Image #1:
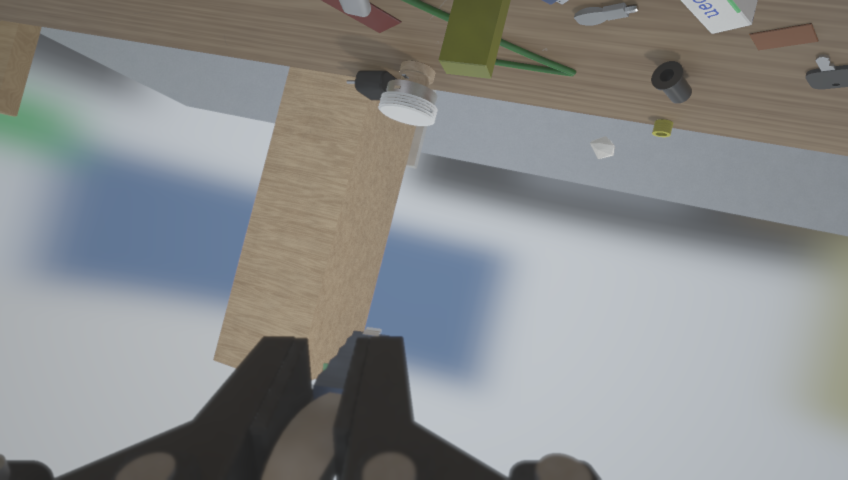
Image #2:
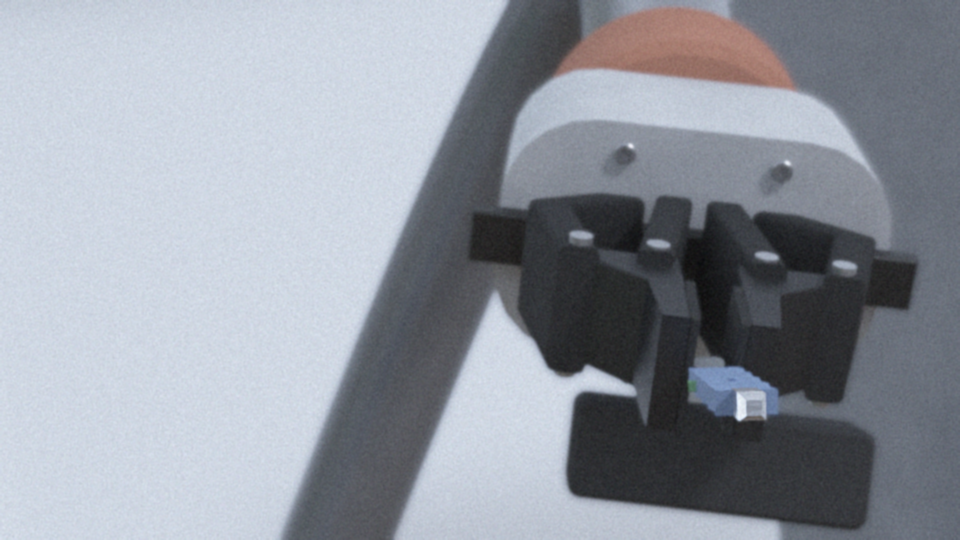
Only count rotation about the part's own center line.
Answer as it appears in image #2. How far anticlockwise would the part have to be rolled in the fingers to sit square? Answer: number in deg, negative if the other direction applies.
-8
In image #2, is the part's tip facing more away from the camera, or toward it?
Toward
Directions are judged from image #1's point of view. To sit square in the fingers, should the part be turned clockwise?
No
